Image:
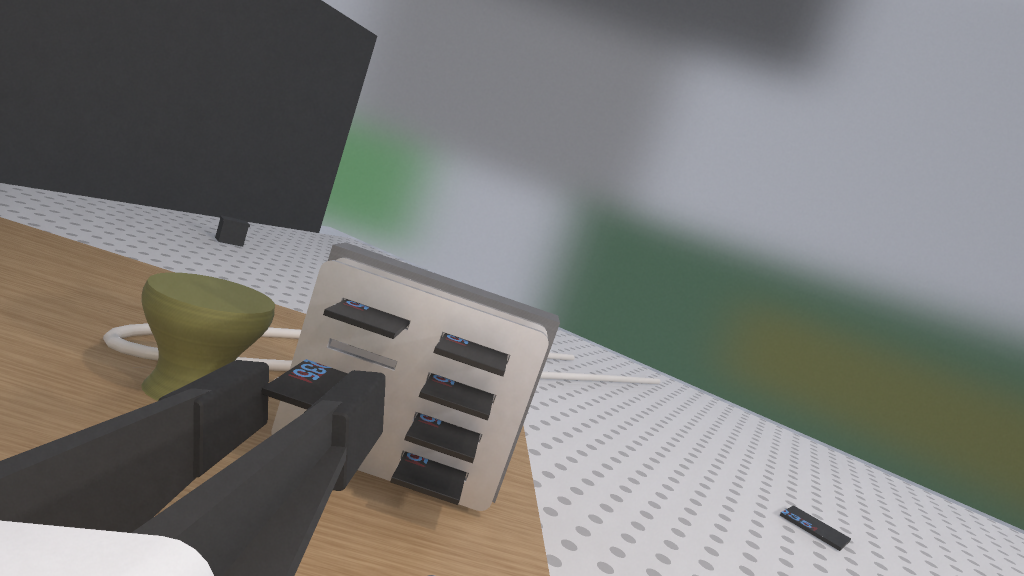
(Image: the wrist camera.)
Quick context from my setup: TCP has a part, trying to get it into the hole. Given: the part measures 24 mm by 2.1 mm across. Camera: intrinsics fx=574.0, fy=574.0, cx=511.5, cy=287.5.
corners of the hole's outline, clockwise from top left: (330, 338), (396, 361), (393, 370), (327, 347)

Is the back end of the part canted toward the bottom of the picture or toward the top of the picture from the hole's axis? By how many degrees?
0.1 deg down

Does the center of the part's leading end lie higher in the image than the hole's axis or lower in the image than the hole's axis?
lower
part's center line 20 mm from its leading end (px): (317, 391)
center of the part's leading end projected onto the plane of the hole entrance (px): (350, 363)
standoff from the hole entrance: 13 mm

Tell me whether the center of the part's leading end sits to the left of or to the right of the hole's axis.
left

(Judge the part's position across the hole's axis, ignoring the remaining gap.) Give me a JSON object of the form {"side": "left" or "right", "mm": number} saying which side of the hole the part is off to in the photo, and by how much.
{"side": "left", "mm": 4}
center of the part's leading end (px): (339, 373)
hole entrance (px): (362, 354)
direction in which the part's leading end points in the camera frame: [0.03, -0.13, 0.99]

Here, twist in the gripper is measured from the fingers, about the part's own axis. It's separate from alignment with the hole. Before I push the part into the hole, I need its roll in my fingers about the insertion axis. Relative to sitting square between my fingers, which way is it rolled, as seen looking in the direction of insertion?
Clockwise

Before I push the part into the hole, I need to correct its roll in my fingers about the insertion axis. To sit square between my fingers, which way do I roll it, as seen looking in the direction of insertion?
Counterclockwise
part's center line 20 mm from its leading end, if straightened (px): (317, 391)
